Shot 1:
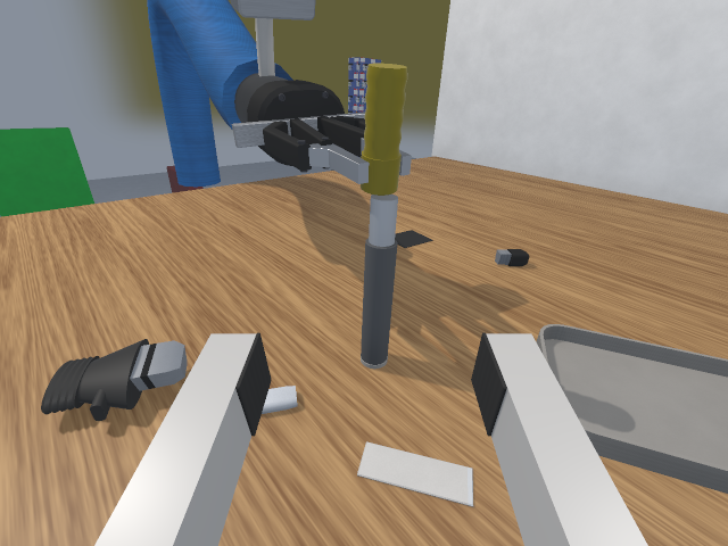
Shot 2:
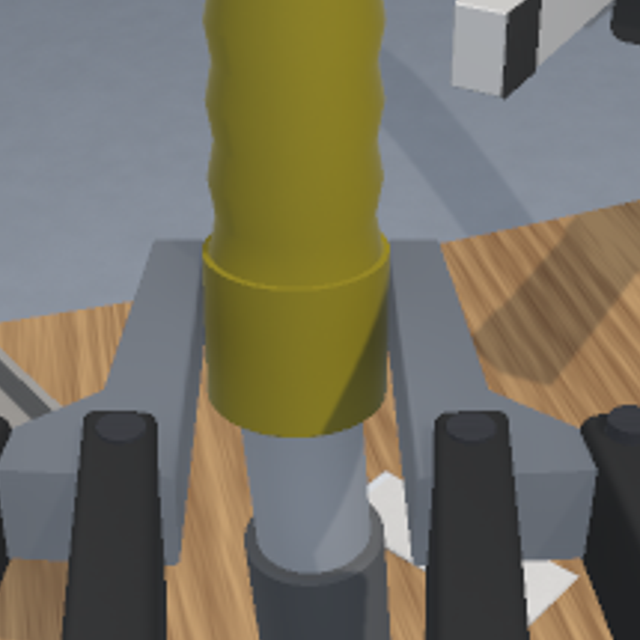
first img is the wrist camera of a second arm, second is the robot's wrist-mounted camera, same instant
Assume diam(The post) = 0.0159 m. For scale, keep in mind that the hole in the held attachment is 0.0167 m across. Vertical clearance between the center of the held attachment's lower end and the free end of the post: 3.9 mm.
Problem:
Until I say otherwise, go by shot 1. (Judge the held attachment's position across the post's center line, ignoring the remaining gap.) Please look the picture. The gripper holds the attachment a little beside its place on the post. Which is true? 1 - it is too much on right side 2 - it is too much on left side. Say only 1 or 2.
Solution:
2
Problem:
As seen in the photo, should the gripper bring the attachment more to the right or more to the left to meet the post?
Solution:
It should bring it more to the right.
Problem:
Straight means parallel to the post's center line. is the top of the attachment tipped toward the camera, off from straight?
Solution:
yes
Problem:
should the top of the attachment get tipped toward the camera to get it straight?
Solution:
no
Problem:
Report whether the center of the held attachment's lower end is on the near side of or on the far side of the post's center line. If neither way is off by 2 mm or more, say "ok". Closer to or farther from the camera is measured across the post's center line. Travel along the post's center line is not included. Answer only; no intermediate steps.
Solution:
Far side
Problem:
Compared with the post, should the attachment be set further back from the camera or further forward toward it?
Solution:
Further forward
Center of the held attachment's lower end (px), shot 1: (378, 187)
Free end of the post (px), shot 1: (384, 196)
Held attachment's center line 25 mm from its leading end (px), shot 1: (382, 143)
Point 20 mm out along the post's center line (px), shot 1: (386, 160)
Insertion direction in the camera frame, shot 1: [-0.05, 0.89, 0.46]
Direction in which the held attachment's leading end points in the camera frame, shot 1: [-0.05, 0.80, 0.59]
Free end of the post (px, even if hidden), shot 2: (297, 383)
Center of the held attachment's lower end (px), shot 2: (297, 390)
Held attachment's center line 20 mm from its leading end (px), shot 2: (295, 244)
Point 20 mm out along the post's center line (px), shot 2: (284, 255)
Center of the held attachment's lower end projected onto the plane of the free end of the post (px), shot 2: (299, 413)
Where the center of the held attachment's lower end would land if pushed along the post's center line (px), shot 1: (378, 194)
